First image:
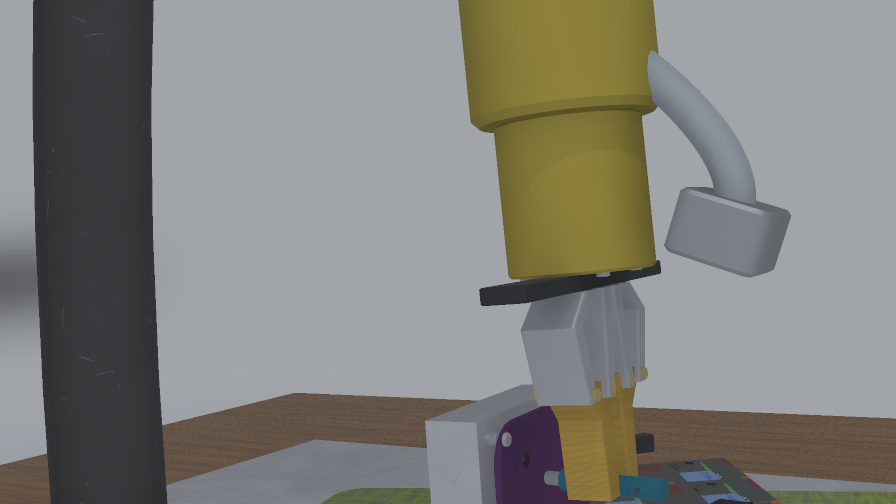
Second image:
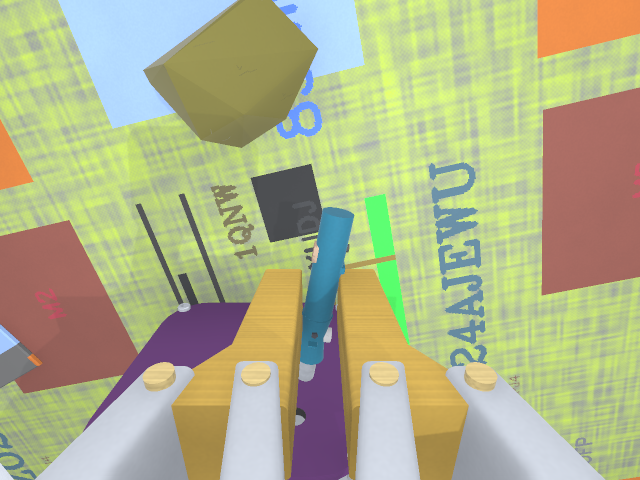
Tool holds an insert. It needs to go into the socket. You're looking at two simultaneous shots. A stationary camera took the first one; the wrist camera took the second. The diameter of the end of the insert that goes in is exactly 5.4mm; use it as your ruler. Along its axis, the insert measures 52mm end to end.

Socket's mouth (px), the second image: [295, 416]
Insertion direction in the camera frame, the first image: [-0.86, 0.05, 0.51]
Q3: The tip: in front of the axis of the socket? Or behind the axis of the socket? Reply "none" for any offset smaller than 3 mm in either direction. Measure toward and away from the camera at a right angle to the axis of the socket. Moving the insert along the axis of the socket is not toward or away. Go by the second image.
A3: Behind
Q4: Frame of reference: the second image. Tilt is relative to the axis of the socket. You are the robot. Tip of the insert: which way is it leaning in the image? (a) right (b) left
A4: b
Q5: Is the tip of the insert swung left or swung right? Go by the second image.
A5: It's swung left.
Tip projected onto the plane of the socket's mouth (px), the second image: [305, 400]
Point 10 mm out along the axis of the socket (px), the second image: [294, 390]
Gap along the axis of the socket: 10.2 mm
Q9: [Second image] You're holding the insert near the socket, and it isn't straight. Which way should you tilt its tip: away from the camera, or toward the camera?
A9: toward
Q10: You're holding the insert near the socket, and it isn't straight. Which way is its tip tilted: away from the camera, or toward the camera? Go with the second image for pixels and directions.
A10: away
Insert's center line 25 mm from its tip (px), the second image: [319, 304]
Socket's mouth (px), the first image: [526, 460]
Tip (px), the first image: [547, 477]
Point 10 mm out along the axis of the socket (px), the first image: [548, 461]
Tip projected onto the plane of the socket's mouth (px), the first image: [524, 475]
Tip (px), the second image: [304, 374]
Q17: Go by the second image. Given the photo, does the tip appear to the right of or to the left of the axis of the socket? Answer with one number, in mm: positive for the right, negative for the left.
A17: 3.1
